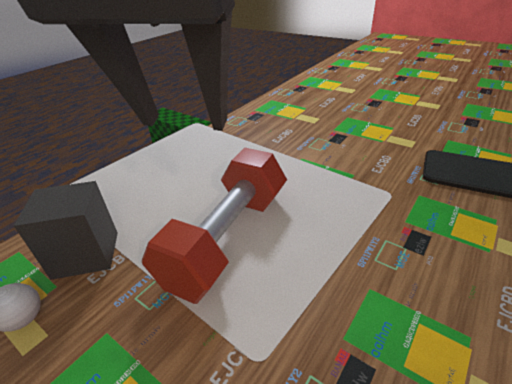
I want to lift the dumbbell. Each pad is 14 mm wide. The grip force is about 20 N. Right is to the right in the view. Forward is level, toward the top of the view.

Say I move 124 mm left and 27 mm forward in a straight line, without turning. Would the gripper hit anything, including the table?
No.
